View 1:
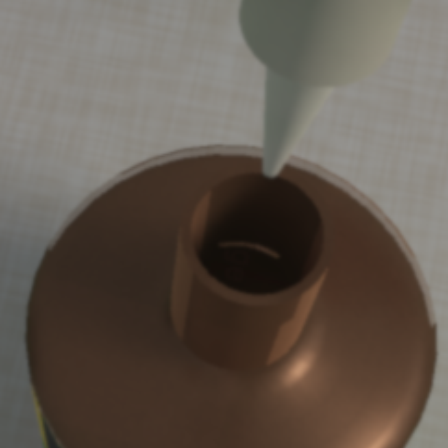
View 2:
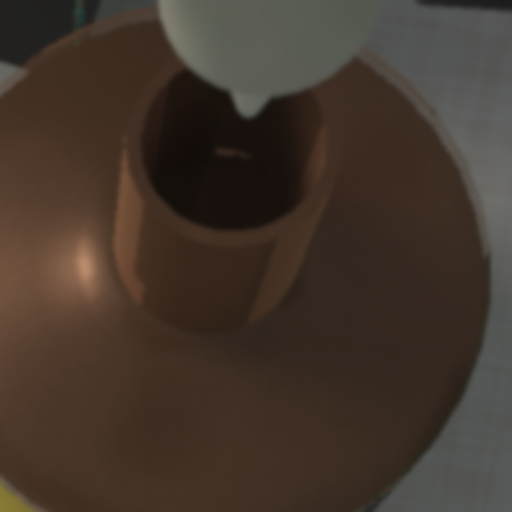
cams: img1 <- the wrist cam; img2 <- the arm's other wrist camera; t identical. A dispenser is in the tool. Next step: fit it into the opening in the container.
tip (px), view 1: (270, 169)
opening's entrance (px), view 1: (257, 233)
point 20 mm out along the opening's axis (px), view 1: (280, 148)
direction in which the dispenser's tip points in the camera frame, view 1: [-0.07, 0.36, 0.93]
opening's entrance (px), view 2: (233, 142)
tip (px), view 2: (249, 105)
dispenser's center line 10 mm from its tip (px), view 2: (257, 59)
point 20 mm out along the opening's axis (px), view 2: (262, 28)
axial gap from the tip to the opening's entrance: 1.2 cm
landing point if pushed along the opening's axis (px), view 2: (233, 165)
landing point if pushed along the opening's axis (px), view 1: (258, 217)

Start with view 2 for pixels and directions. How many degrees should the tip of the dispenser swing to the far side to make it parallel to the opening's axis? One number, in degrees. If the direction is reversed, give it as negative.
-7

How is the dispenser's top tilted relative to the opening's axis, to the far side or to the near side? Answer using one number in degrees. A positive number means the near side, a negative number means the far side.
+7

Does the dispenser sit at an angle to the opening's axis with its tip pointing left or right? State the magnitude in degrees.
2 degrees right

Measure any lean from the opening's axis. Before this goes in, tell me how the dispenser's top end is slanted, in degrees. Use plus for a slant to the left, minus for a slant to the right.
+2°

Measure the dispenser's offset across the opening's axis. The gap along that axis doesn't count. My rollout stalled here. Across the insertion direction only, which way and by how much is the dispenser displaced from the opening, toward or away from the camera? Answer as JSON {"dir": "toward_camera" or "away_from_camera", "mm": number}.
{"dir": "toward_camera", "mm": 2}

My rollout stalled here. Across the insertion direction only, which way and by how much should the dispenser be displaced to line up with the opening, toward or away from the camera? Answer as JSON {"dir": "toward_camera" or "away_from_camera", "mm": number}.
{"dir": "away_from_camera", "mm": 2}
